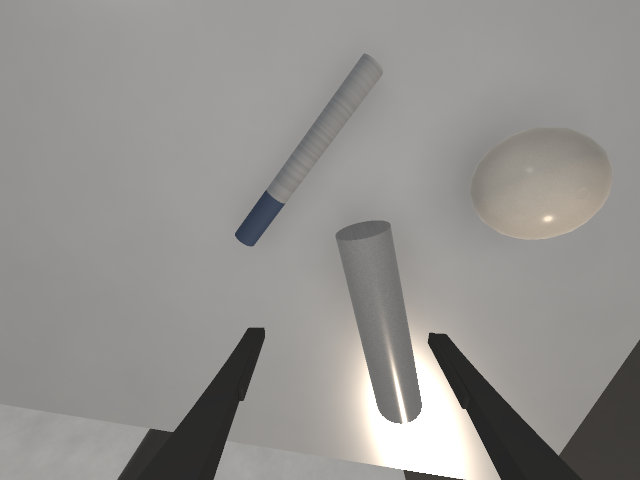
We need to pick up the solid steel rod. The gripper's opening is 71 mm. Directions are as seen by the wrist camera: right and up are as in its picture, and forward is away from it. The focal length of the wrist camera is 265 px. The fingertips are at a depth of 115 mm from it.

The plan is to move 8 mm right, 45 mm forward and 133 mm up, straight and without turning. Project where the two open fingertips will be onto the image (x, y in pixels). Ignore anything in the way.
(293, 87) and (410, 89)

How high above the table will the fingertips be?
9 mm

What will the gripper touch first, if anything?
Nothing

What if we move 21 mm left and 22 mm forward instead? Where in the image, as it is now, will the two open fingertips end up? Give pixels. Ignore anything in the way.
(233, 317) and (369, 321)

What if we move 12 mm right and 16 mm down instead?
(292, 368) and (455, 373)

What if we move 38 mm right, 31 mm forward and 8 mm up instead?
(344, 298) and (473, 302)

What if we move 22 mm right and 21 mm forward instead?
(316, 318) and (455, 322)

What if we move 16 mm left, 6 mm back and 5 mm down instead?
(224, 348) and (396, 353)

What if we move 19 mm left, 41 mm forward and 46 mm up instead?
(247, 230) and (367, 233)

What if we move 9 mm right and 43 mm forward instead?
(294, 307) and (413, 310)

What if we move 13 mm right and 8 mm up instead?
(294, 313) and (457, 318)
